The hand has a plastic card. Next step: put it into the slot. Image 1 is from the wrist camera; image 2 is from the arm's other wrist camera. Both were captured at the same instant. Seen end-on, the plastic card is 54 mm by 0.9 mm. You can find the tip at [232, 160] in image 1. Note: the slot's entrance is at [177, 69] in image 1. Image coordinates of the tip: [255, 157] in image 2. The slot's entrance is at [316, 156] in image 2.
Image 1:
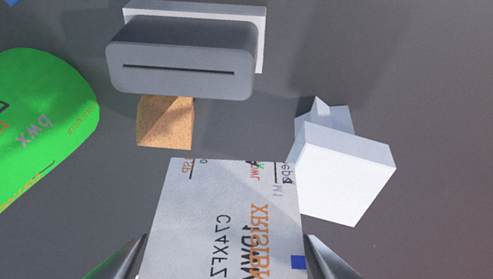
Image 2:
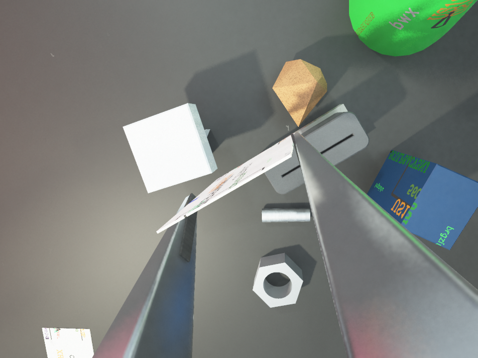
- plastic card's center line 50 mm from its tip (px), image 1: [224, 259]
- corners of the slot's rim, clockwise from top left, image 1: [123, 64], [231, 72], [231, 74], [124, 67]
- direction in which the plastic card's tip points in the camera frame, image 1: [0.02, -0.61, 0.79]
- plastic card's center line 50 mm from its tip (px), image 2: [239, 174]
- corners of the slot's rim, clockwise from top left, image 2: [282, 175], [351, 134], [352, 136], [283, 176]
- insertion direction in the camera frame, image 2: [0.13, -0.19, 0.97]
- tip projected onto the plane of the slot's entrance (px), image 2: [259, 151]
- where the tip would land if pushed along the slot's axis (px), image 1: [241, 115]
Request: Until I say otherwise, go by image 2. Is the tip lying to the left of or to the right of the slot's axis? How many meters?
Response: left, 0.0391 m
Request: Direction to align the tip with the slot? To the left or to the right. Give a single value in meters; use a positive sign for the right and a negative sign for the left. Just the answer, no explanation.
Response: 0.0391
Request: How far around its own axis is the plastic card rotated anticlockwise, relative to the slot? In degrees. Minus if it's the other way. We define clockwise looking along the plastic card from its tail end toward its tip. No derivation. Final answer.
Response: -1
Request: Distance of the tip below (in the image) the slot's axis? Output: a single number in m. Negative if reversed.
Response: -0.0030
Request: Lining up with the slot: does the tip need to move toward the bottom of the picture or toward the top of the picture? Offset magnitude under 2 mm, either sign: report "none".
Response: down
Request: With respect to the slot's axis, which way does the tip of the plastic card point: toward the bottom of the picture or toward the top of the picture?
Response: up
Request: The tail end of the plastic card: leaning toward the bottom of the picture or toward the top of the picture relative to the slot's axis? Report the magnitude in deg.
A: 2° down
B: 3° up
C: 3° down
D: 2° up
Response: A
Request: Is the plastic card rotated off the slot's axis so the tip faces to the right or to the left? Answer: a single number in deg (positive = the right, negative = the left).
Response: 3
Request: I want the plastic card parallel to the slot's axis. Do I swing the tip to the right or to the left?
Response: left
